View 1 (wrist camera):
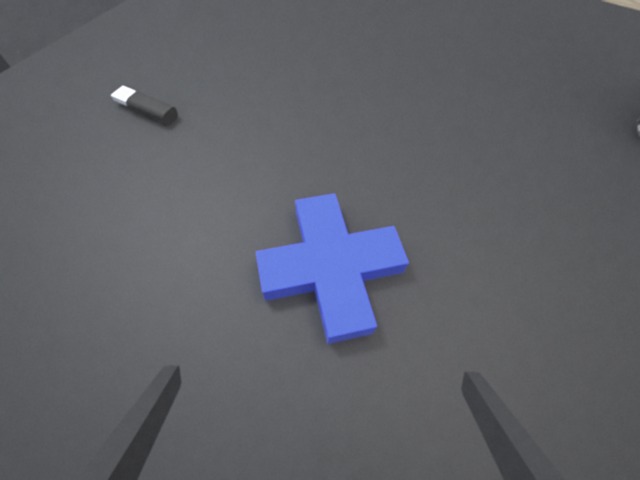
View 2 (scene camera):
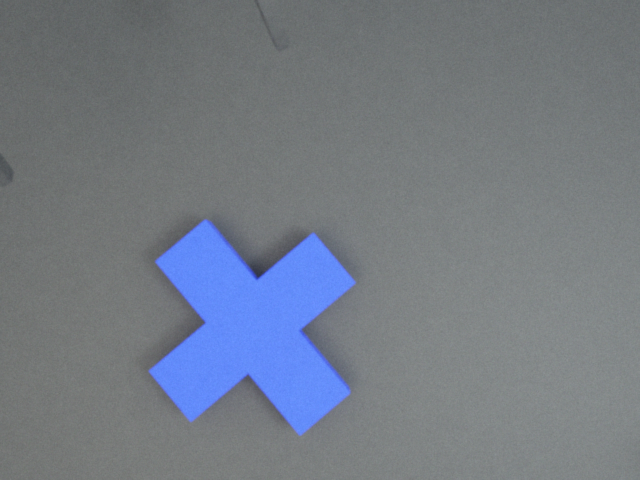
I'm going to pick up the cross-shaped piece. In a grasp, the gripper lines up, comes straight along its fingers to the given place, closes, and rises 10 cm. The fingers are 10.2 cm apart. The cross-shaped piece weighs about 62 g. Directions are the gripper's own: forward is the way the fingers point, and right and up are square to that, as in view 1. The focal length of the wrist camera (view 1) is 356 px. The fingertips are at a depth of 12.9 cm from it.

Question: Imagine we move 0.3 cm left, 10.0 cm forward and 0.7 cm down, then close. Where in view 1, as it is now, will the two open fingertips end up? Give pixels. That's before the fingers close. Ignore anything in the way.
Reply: (234, 275) and (396, 279)

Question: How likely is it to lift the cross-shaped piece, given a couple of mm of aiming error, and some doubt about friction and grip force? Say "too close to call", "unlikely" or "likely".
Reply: too close to call
